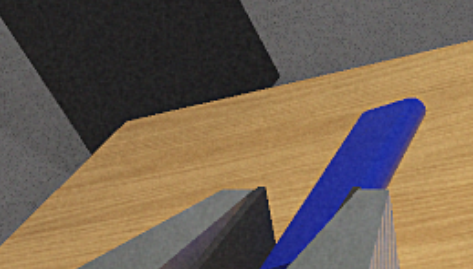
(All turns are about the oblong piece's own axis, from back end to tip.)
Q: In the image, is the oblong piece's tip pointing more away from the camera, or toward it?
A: Away
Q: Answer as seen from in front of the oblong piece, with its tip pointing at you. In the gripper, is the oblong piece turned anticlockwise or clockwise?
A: Clockwise
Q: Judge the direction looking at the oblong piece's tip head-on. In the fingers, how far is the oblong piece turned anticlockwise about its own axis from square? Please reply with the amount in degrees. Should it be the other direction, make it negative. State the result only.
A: -17
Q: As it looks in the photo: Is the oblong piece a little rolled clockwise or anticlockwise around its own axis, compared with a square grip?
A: Anticlockwise
